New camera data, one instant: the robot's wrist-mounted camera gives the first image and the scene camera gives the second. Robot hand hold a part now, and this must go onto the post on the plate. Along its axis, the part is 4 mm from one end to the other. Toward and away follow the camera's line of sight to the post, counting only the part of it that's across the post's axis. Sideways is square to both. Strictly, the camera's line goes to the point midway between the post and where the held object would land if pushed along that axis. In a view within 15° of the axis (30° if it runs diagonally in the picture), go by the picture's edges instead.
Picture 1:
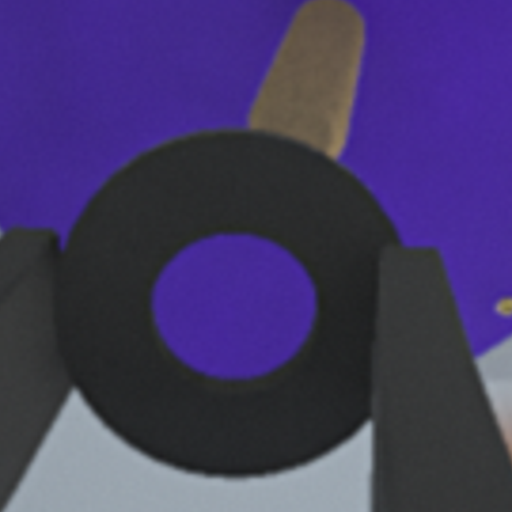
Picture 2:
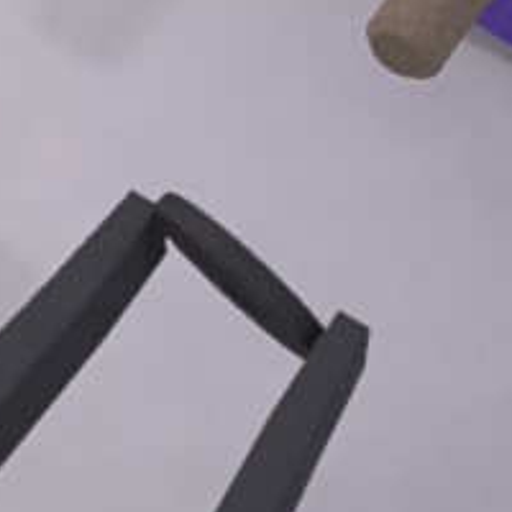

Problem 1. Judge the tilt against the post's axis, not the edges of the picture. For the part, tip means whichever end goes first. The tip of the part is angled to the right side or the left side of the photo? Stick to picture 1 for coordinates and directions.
It is angled to the left side.
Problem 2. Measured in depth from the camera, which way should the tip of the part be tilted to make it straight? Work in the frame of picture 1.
Toward the camera
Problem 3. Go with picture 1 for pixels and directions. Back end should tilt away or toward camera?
away
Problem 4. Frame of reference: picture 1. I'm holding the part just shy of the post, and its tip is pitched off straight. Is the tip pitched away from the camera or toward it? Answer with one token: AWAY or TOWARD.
AWAY
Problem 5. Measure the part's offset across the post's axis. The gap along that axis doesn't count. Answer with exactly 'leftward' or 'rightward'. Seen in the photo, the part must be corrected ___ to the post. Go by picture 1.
rightward
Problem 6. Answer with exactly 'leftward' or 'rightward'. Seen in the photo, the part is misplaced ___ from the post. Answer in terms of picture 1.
leftward
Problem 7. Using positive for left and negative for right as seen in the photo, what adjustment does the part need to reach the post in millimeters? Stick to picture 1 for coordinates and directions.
-0.9 mm
